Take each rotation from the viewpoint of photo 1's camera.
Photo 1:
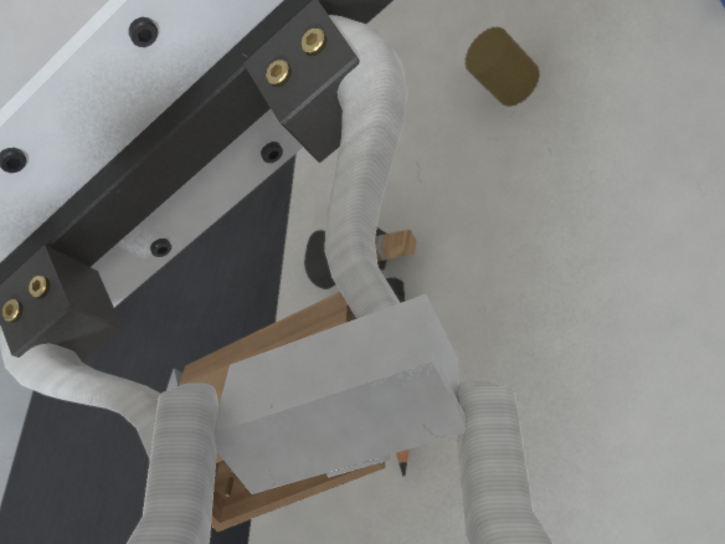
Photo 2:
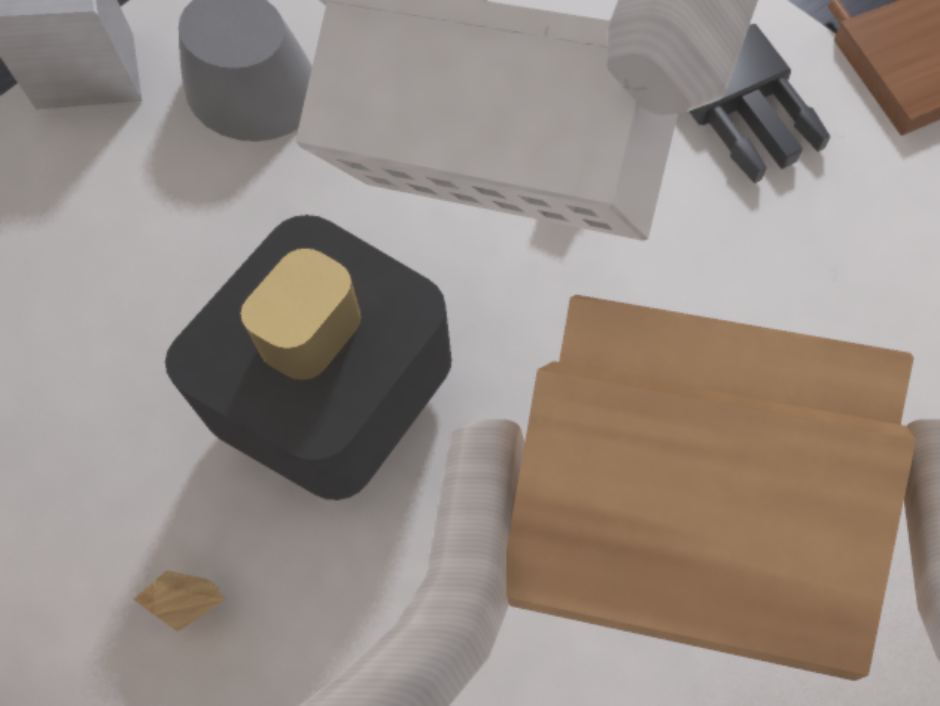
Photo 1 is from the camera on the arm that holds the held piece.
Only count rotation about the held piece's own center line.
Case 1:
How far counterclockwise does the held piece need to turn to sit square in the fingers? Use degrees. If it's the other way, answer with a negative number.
-26
